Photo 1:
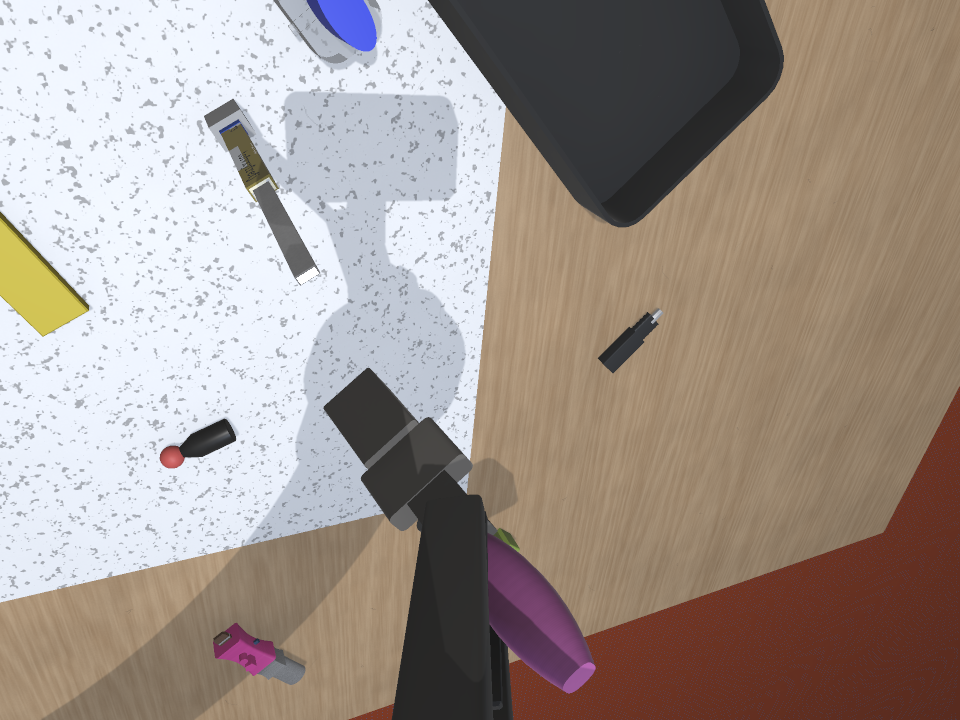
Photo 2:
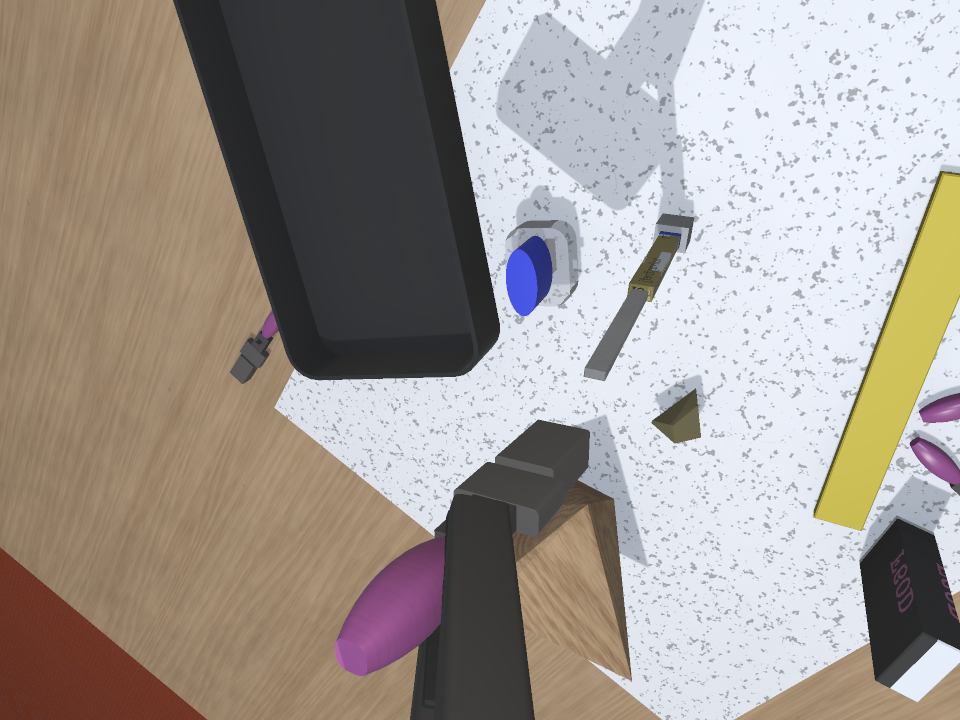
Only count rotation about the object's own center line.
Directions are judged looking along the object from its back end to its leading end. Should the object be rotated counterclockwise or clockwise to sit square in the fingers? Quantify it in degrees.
20.6° clockwise

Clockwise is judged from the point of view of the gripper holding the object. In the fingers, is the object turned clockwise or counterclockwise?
Counterclockwise

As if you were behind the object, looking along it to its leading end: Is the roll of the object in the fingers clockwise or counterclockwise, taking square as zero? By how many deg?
20.6° counterclockwise
